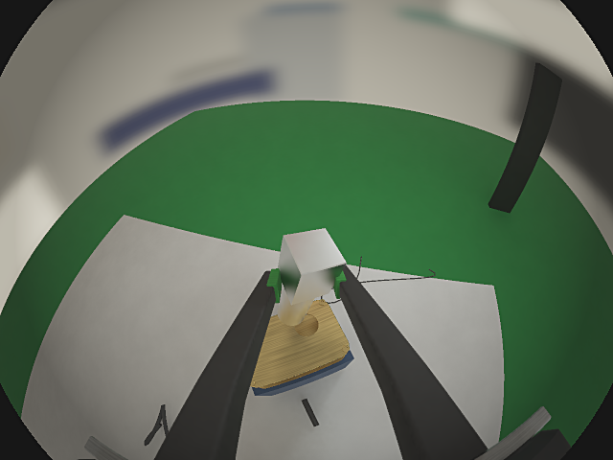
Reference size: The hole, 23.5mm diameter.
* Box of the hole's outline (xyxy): [294, 313, 318, 336]
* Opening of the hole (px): (306, 325)
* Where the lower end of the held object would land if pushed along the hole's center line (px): (294, 325)
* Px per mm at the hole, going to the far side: 1.0
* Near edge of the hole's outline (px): (309, 336)

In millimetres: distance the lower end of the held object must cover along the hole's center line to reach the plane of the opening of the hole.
Can't tell exactly at this size: probably 18 to 40 mm. A closer look would settle it.

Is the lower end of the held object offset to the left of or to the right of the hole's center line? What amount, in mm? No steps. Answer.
11 mm left

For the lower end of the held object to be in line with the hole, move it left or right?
Right
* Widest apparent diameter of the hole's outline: 24 px
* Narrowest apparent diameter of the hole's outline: 22 px
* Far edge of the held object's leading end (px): (288, 303)
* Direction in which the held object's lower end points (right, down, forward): [-0.20, 0.69, 0.69]
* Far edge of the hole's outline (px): (303, 314)
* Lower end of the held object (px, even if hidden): (290, 313)
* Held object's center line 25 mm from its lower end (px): (295, 301)

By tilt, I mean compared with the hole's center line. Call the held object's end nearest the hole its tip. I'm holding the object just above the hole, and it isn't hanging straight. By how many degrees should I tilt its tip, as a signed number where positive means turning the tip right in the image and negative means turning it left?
14°

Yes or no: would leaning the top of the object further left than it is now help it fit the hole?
yes
